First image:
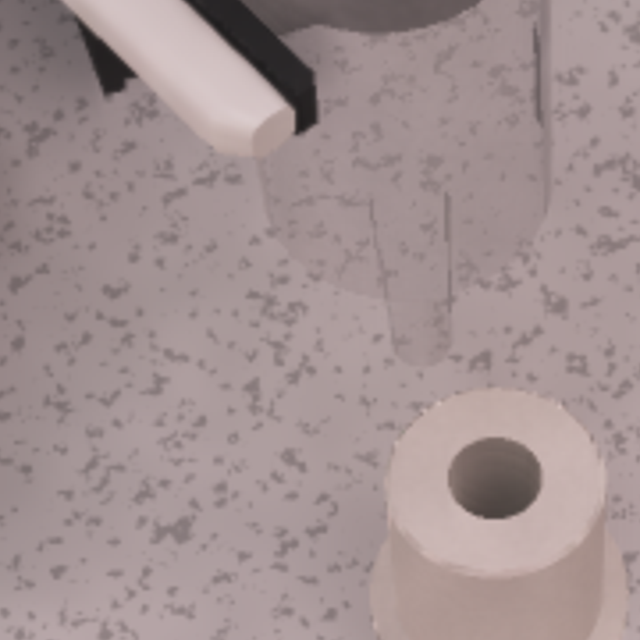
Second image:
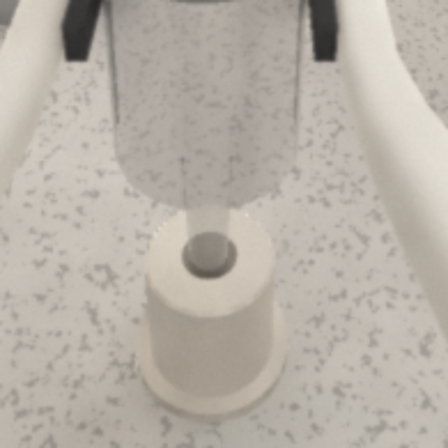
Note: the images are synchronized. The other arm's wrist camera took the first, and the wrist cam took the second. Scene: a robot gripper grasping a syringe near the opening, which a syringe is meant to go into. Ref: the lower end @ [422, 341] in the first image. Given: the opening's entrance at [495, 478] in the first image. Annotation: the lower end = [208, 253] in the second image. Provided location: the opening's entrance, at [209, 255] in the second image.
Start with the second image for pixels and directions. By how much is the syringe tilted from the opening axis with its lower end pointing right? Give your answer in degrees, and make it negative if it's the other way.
-1

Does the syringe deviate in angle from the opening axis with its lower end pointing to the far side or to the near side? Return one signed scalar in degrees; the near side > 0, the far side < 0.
0

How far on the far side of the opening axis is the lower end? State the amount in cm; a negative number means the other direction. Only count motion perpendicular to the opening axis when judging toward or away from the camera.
-0.73
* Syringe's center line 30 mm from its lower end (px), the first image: [395, 48]
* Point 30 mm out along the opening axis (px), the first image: [486, 213]
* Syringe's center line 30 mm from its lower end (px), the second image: [206, 43]
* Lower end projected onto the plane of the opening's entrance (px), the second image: [209, 307]
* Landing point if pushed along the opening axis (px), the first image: [428, 417]
